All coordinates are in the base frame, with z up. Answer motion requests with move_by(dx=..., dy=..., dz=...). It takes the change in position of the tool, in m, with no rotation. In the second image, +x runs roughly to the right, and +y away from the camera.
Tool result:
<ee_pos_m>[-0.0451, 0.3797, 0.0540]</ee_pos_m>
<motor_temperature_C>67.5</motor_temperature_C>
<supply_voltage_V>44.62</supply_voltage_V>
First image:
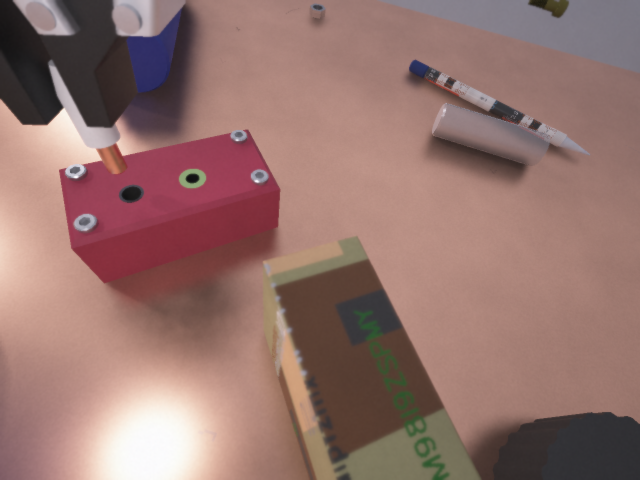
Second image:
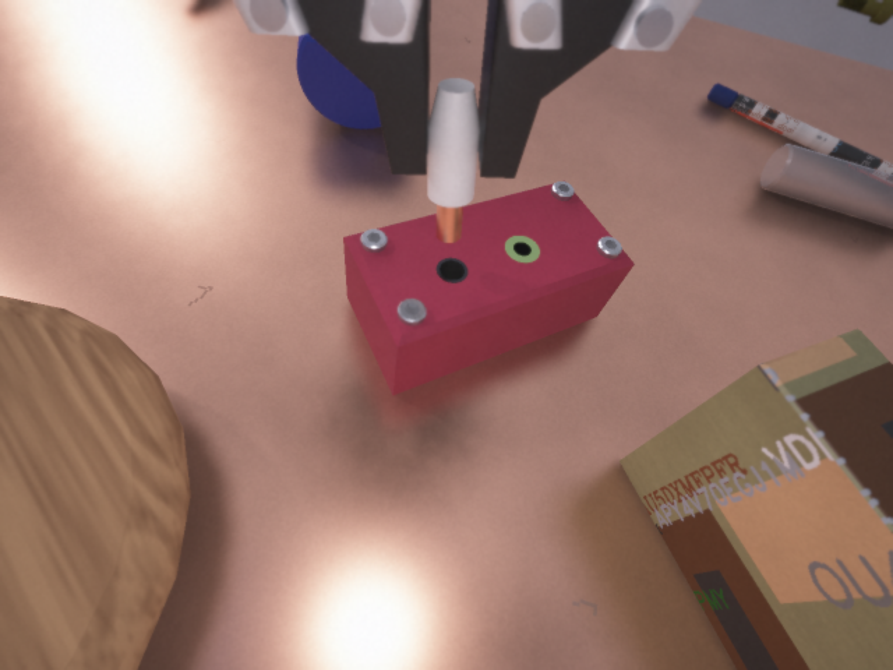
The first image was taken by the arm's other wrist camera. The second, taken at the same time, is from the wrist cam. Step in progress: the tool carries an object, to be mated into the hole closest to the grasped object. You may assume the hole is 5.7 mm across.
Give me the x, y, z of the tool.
[-0.0451, 0.3797, 0.0540]

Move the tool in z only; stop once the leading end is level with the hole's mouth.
move_by(dx=0.0000, dy=0.0000, dz=-0.0077)
